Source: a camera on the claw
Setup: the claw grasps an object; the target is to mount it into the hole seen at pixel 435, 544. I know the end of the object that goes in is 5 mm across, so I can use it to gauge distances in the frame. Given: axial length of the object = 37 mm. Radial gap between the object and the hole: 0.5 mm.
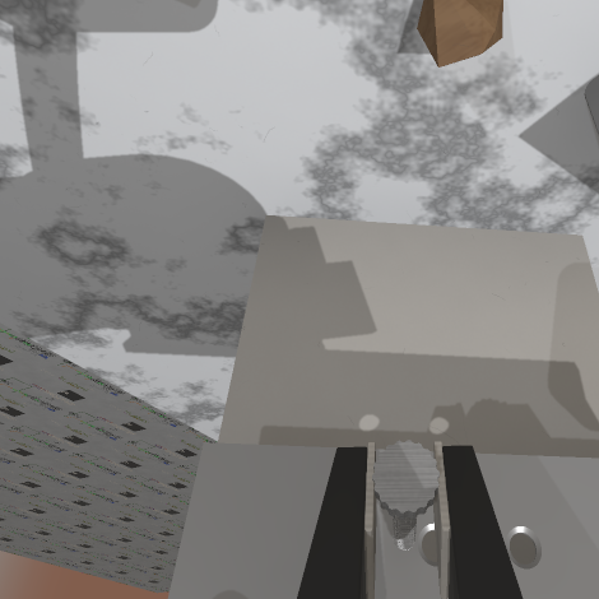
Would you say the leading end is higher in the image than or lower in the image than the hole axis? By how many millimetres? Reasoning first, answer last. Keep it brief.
Leading end at (404, 538), hole at (435, 544)
Gap along the axis ≈ 1.5 mm
Pushed straight in, it lands at (403, 539)
Its miss has a component of 3.8 px up in the image
Scale that way ≈ 5.35 px/mm
Offset = 3.8 / 5.35 = 0.7 mm
Answer: higher, 0.7 mm
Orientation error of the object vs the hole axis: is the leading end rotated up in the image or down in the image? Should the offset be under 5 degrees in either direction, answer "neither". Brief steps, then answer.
Leading end at (404, 538)
30 mm back along its center line: (405, 488)
If it were straight, that would be at (421, 494)
The difference has a component of 5.8 px up in the image
At about 6.04 px/mm, that's 5.8 / 6.04 = 1.0 mm
Its rear end leans asin(1.0 / 30) = 2° that way, so its leading end points down in the image
Answer: neither
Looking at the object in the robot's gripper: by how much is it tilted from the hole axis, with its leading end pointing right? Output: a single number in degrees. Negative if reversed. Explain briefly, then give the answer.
Leading end at (404, 538)
30 mm back along its center line: (405, 488)
If it were straight, that would be at (421, 494)
The difference has a component of 15.4 px left
At about 5.38 px/mm, that's 15.4 / 5.38 = 2.9 mm
Its rear end leans asin(2.9 / 30) = 6° that way, so its leading end points right
Answer: 6
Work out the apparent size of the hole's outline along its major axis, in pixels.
33 px
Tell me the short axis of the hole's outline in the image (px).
27 px
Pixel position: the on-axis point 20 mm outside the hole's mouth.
(450, 518)
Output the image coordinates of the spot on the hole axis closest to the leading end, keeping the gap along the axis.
(436, 542)
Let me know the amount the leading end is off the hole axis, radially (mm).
7.2 mm
